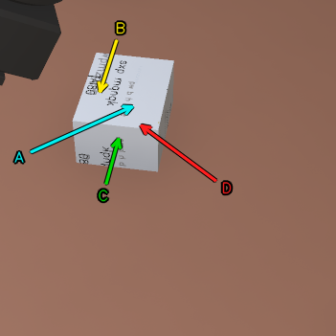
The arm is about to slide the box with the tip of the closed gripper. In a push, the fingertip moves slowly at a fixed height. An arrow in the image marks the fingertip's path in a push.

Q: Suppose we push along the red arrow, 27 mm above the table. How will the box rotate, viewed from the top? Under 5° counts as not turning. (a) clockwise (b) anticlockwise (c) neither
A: a

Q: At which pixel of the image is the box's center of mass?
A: (126, 110)

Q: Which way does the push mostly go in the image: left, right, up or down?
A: left

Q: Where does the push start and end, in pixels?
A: From (215, 180) to (141, 125)
